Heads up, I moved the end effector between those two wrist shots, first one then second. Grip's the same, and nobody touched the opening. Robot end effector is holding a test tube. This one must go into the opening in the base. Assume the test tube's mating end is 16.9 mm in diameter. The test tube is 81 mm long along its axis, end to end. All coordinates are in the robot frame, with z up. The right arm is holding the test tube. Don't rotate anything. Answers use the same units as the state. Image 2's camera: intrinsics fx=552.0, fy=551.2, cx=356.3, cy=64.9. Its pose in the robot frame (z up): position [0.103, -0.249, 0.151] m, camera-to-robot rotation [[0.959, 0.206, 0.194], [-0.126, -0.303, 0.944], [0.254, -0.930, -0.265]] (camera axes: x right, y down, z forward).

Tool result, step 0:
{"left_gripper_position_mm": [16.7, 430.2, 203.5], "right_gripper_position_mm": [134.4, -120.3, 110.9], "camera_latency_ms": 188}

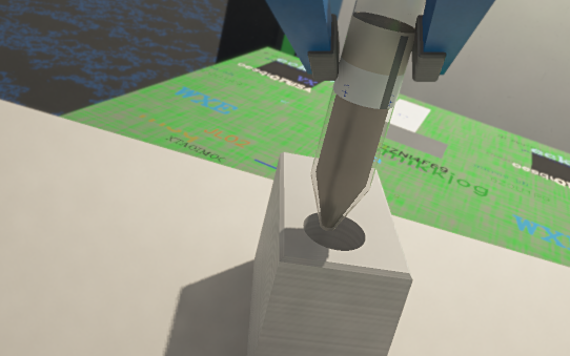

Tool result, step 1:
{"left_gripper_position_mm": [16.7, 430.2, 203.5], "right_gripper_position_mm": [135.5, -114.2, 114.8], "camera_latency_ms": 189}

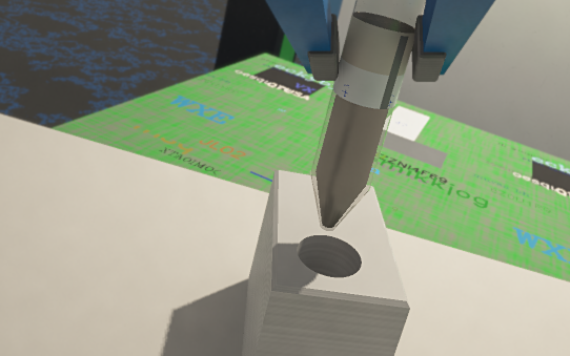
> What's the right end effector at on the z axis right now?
114.8
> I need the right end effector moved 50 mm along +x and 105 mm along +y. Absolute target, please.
[185.5, -9.2, 114.8]
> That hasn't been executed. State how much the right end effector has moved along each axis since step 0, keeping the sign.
[1.1, 6.1, 3.9]
